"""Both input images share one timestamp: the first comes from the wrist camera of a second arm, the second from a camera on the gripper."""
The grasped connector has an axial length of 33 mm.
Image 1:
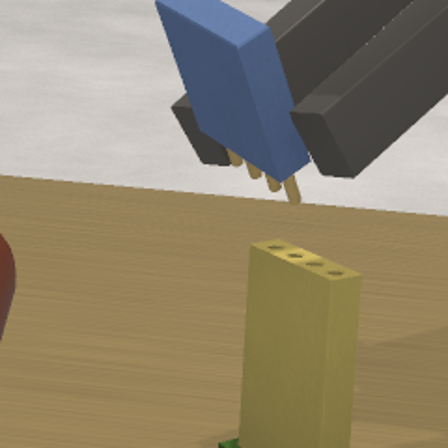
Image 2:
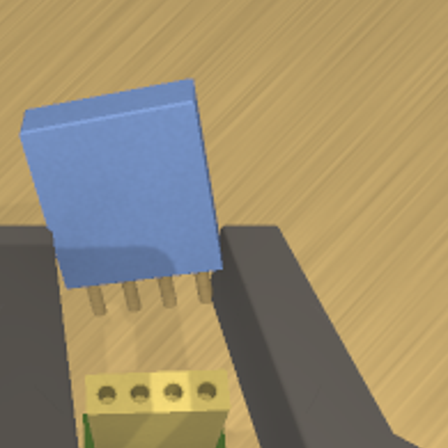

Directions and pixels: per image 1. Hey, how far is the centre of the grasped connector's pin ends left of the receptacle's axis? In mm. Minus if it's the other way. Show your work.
Tip at [266, 181], receptacle at [304, 258]
Gap along the axis ≈ 14.0 mm
Pushed straight in, it lands at [260, 267]
Its miss has a component of 43.1 px left
Scale that way ≈ 6.23 px/mm
Offset = 43.1 / 6.23 = 6.9 mm
Answer: +6.9

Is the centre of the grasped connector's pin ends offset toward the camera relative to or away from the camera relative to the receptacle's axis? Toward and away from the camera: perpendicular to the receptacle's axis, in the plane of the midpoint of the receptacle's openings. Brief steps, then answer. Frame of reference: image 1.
Image 1: tip at [266, 181], receptacle at [304, 258]
Image 2: tip at [152, 305], receptacle at [156, 392]
Let g be the gap along the axis, d the offset away from image 1's camera, and s the offset to the right in image 1
s ≈ -6.9 mm
In image 1 it looks 11.6 mm out along the axis: 0.96 g + 0.29 d = 11.6
In image 2 it looks -1.3 mm across the axis (right is positive): 0.85 d - 0.53 s = -1.3
Solving: g = 13.8 mm, d = -5.8 mm
Answer: toward

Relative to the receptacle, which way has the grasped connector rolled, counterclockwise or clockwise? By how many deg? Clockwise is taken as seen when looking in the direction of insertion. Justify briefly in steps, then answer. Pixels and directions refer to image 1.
Across its tip, its midline runs from [261, 184] to [270, 177]
Matched to the receptacle, that would run from [261, 185] to [270, 177]
So it's rolled about 2° clockwise
Answer: clockwise, 2°

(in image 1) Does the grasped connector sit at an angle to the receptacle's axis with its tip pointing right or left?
right

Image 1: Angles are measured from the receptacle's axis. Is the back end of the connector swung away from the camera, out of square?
No

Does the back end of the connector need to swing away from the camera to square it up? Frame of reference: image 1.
Yes
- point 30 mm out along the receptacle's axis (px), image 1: [316, 77]
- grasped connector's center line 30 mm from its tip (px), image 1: [215, 29]
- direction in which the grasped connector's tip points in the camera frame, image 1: [0.26, 0.79, 0.56]
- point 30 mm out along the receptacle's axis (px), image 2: [160, 330]
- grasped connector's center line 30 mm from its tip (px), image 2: [110, 126]
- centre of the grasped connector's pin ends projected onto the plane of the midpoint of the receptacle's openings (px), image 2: [151, 336]

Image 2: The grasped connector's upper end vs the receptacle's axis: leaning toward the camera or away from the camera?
away

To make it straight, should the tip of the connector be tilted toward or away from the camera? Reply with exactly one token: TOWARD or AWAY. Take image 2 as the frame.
AWAY

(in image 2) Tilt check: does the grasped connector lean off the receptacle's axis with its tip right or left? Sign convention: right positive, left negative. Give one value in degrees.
+12

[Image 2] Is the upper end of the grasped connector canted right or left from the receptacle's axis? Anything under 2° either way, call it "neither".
left
